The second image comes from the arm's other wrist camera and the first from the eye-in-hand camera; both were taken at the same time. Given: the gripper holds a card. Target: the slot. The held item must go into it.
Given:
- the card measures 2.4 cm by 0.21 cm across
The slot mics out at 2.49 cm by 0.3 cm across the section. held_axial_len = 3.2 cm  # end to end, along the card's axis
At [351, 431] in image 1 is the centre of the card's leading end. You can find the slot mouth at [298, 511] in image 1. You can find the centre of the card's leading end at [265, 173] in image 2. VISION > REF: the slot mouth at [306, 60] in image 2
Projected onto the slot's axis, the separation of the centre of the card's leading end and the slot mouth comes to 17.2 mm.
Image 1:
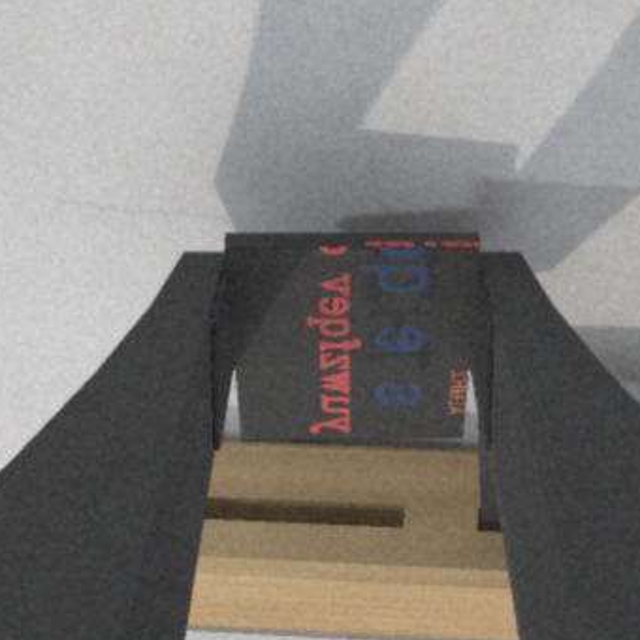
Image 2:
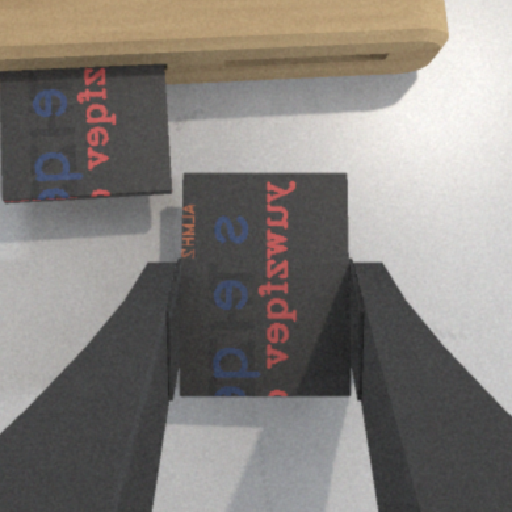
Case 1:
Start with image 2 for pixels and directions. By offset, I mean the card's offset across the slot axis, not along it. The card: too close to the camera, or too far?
Too close

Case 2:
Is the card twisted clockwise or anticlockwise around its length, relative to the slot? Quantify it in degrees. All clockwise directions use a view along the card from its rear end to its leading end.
5.5° anticlockwise

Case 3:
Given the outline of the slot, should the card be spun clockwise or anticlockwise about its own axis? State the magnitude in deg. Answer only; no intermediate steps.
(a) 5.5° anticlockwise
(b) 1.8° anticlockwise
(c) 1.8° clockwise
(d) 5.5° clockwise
d

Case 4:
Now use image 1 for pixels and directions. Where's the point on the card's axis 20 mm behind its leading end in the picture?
[351, 318]

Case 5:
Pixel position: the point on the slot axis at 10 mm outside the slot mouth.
[289, 465]

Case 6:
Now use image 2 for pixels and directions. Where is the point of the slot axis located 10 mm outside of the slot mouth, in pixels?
[312, 123]

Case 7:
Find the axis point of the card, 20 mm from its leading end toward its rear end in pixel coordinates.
[265, 310]

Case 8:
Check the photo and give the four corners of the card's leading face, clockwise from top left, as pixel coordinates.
[182, 172], [347, 172], [346, 175], [184, 175]

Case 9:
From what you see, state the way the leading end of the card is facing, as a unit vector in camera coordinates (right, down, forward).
[0.00, -0.97, 0.22]

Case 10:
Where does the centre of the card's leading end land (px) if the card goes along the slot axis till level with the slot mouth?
[255, 63]

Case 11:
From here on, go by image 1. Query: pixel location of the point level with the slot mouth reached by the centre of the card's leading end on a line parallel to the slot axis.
[363, 512]
